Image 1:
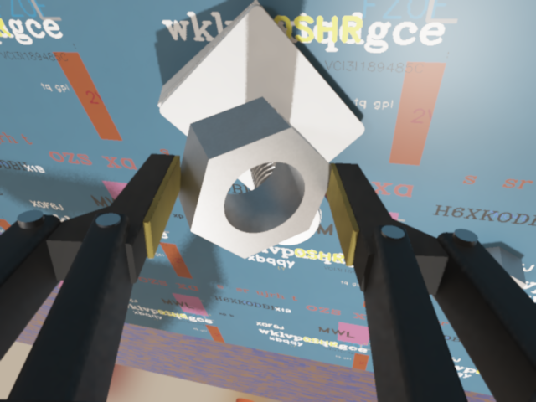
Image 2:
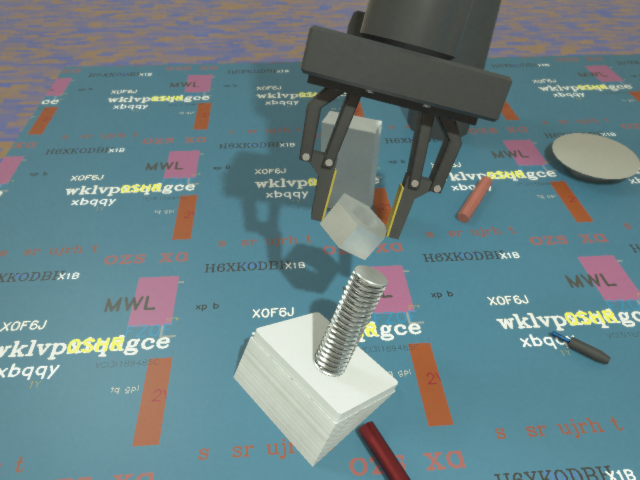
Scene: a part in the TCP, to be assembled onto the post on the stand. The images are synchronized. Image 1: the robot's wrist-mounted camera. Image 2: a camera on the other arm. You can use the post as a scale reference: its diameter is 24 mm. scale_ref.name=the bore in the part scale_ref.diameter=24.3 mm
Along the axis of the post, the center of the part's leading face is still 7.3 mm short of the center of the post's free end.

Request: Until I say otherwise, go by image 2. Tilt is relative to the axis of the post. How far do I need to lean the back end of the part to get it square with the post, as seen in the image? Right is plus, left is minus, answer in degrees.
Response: -16°
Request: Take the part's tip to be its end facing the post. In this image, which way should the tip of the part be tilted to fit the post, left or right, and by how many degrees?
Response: Right, 16 degrees
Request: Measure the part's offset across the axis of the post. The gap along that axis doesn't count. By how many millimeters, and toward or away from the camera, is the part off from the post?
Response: 23.2 mm away from the camera.
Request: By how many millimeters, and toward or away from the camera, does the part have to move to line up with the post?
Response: 23.2 mm toward the camera.
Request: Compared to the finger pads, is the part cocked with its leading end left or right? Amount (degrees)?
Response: Left, 22°
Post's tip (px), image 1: (291, 222)
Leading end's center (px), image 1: (242, 162)
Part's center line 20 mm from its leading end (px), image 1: (265, 198)
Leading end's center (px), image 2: (345, 236)
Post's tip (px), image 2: (371, 274)
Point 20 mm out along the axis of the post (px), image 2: (384, 248)
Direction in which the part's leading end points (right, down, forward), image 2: [-0.58, 0.71, 0.40]
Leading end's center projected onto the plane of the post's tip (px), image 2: (341, 245)
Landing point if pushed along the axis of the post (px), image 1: (240, 152)
